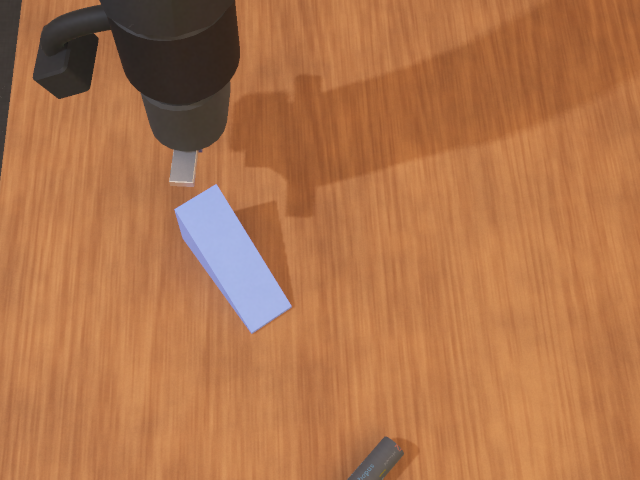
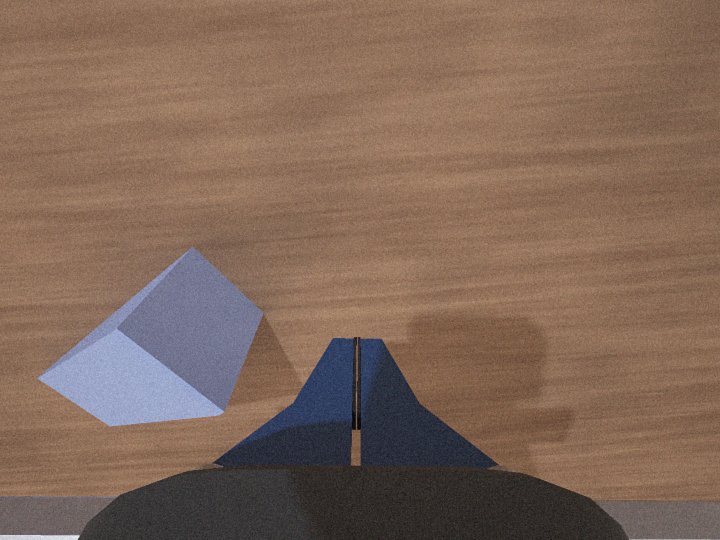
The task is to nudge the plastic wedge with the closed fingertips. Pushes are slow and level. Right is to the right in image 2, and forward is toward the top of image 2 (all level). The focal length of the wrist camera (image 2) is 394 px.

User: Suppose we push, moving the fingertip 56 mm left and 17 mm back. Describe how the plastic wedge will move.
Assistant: It slides along with almost no turn.

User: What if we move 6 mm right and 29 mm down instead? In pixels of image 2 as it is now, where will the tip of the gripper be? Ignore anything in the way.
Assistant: (376, 287)

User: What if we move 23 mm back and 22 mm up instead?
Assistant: (356, 489)

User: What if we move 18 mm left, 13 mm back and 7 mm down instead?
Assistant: (293, 366)
